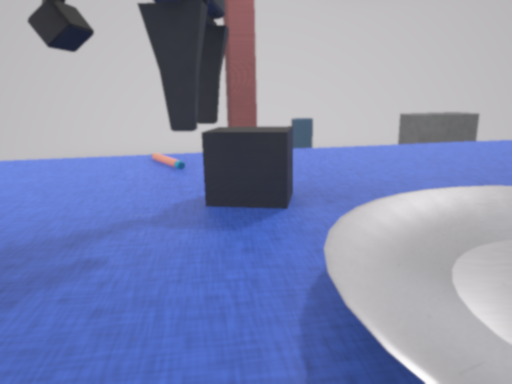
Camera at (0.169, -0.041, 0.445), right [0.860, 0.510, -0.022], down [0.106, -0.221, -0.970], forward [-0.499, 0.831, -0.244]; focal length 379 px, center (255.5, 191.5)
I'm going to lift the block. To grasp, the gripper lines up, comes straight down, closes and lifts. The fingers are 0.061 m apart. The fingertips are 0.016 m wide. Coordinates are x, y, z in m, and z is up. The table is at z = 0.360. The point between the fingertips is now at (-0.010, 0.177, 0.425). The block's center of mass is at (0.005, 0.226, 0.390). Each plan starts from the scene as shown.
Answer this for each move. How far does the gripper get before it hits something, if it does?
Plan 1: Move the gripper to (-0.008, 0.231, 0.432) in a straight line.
All the way
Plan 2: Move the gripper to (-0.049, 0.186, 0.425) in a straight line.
All the way
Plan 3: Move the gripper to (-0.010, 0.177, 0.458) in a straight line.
All the way
